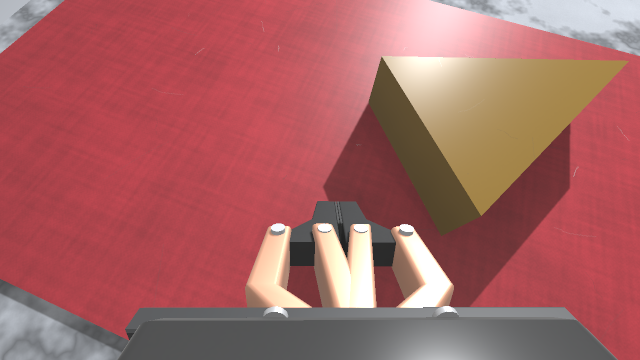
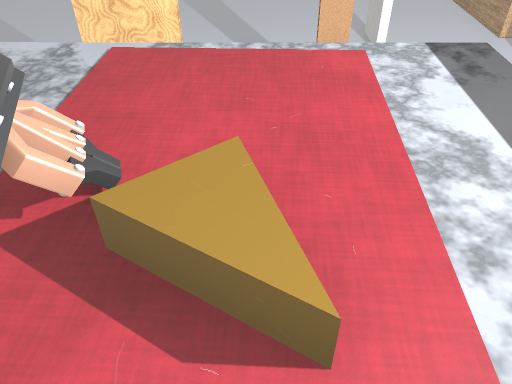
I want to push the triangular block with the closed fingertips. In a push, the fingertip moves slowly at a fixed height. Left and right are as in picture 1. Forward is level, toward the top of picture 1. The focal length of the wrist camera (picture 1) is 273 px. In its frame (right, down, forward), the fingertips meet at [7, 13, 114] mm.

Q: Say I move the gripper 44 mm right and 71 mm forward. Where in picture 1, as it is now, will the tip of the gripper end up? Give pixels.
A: [415, 83]

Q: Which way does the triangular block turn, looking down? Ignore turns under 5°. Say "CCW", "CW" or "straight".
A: CW

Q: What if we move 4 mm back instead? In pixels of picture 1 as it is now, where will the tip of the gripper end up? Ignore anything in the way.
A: [336, 220]

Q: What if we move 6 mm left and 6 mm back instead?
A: [320, 224]
